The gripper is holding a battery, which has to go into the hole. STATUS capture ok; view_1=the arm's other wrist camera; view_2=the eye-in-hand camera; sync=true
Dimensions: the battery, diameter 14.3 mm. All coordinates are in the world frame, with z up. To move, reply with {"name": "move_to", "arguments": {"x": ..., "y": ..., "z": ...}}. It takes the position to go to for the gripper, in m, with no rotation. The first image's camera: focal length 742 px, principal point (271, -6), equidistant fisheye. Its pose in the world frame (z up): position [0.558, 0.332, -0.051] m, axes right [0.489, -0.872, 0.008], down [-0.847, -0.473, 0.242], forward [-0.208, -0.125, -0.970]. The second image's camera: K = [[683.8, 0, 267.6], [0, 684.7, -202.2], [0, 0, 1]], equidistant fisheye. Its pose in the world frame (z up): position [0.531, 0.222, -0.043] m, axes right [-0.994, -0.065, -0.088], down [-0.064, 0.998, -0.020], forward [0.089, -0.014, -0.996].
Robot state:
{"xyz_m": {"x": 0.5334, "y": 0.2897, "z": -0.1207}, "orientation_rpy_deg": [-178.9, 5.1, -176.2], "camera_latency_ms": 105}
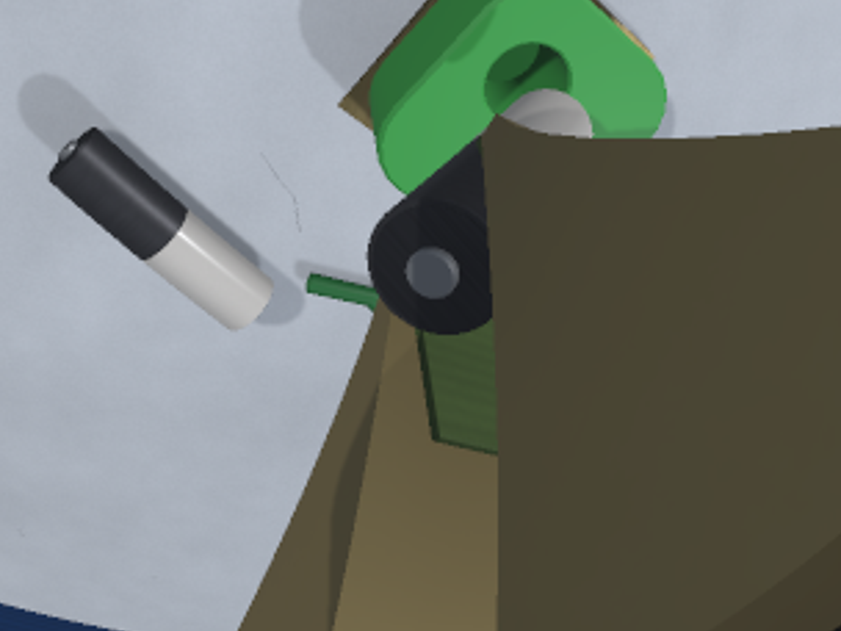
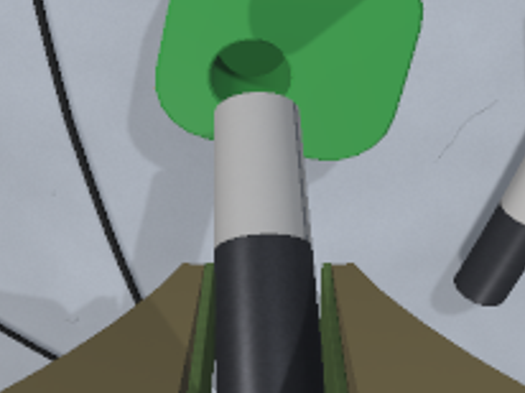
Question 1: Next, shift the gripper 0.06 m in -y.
{"name": "move_to", "arguments": {"x": 0.5334, "y": 0.2297, "z": -0.1207}}
